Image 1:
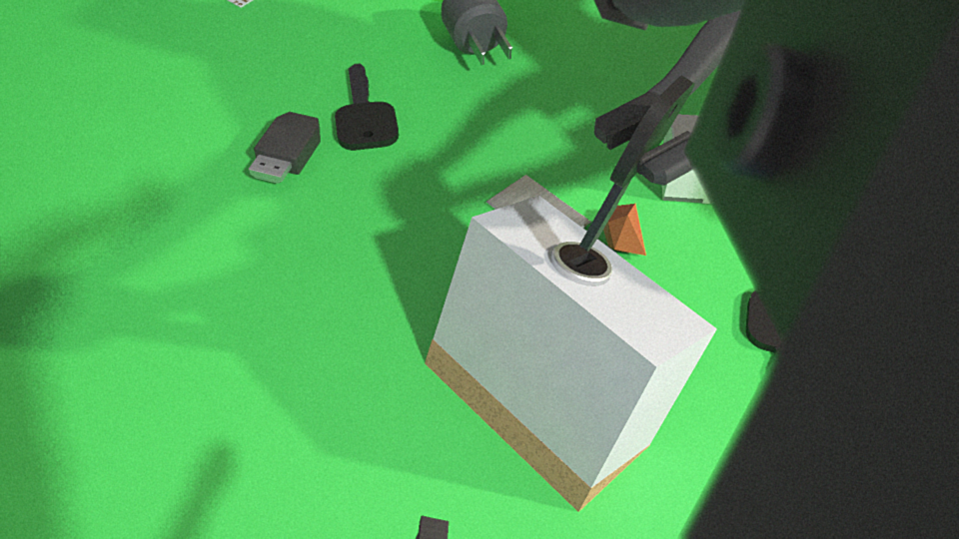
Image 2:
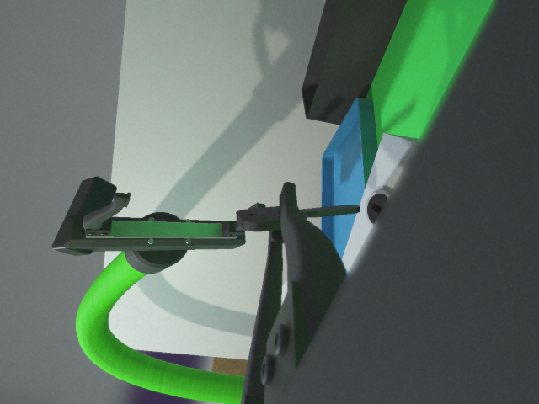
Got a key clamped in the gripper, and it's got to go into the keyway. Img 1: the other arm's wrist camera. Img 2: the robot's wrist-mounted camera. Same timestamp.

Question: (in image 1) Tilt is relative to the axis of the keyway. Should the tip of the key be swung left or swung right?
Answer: It should be swung right.
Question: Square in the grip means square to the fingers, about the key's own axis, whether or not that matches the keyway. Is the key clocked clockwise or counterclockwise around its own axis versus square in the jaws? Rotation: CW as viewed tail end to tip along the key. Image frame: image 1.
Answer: counterclockwise
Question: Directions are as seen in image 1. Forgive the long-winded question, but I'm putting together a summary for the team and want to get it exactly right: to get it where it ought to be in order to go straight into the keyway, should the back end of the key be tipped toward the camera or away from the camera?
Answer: Away
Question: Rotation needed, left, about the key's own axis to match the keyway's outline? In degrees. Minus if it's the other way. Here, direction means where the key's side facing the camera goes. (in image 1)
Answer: +15
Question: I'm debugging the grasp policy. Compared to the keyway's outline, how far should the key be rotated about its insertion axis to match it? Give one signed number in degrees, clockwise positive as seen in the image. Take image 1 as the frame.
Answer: 15°
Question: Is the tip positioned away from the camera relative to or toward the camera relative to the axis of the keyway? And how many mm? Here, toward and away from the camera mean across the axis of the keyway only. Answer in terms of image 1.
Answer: toward, 4.9 mm
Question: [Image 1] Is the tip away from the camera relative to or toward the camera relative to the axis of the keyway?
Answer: toward
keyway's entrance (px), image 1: [583, 259]
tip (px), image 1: [586, 246]
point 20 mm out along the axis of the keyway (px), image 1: [607, 202]
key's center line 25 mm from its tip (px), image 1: [623, 181]
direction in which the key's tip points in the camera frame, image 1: [-0.30, 0.65, 0.70]
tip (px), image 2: [358, 208]
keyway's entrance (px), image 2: [379, 210]
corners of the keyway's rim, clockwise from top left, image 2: [373, 202], [388, 211], [385, 218], [371, 208]
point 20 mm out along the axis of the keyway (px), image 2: [343, 209]
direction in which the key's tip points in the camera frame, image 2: [0.95, -0.07, 0.30]
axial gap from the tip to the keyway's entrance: 7.3 mm
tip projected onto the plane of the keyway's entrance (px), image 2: [371, 208]
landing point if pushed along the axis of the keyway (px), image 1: [577, 267]
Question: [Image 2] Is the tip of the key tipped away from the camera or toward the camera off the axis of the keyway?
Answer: toward
